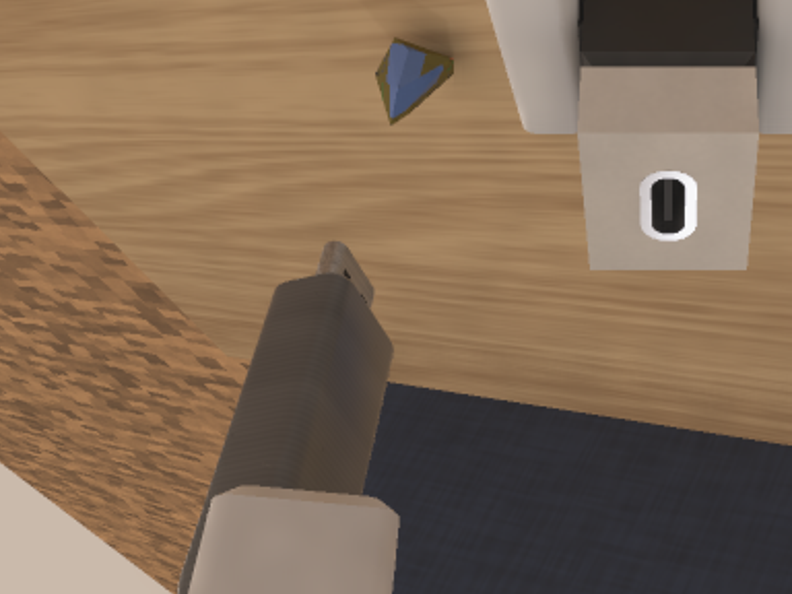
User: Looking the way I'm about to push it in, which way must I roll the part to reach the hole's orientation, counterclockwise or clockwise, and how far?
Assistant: Clockwise, 17°.
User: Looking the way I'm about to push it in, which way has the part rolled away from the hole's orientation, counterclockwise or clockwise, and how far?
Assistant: Counterclockwise, 17°.
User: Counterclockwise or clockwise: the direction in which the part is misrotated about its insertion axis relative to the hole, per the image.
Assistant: counterclockwise
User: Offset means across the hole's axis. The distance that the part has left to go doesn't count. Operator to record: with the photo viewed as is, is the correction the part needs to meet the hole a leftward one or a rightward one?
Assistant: Rightward
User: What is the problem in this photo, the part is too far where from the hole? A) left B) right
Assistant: A
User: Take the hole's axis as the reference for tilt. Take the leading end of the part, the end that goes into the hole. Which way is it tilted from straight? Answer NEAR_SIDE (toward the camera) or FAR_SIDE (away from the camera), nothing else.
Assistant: FAR_SIDE
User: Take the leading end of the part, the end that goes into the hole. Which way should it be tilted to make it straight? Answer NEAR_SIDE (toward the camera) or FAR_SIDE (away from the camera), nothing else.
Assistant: NEAR_SIDE
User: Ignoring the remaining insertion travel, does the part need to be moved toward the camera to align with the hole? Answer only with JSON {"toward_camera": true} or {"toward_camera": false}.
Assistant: {"toward_camera": true}
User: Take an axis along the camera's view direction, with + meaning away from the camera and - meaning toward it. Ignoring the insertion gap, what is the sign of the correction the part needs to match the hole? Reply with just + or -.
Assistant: -
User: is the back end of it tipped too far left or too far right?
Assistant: left
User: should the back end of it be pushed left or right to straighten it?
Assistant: right
